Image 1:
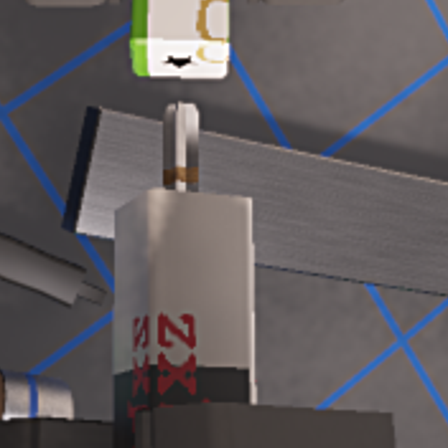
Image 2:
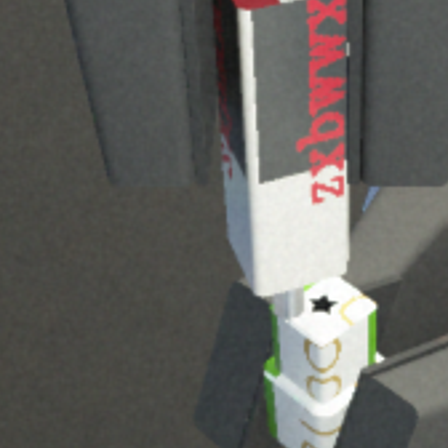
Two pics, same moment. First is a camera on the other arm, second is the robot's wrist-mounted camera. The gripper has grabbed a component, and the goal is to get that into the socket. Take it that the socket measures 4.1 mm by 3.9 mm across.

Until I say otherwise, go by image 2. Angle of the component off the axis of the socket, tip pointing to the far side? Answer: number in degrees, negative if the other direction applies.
1

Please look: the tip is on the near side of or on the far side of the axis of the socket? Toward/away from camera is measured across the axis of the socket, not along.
near side

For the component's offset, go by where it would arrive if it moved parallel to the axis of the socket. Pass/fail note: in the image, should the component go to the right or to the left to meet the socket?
To the right

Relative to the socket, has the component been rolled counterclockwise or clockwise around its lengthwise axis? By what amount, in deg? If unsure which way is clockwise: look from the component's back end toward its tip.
clockwise, 23 deg

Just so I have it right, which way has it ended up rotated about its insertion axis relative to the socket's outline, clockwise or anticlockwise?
Clockwise

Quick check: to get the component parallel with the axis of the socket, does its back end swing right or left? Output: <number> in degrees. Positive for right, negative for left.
-1
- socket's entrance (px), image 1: (179, 61)
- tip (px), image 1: (181, 106)
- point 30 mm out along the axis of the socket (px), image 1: (169, 370)
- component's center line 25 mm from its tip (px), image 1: (182, 353)
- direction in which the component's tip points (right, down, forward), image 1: [-0.02, -0.93, 0.36]
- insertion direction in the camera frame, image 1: [0.02, -0.93, 0.36]
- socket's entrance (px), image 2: (322, 304)
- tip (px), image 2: (289, 314)
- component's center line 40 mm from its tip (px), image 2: (280, 38)
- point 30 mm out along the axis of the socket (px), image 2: (314, 108)
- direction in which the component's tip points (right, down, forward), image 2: [0.00, 0.72, 0.70]
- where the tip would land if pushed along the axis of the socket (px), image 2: (290, 330)
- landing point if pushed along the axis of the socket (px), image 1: (182, 80)
